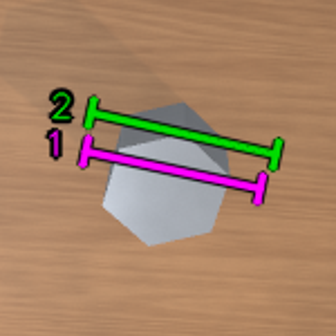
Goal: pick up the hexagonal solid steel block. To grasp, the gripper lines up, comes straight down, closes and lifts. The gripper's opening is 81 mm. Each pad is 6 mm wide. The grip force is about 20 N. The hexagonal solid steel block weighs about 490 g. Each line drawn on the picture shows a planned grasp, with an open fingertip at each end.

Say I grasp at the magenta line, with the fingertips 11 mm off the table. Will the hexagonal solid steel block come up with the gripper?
Yes.
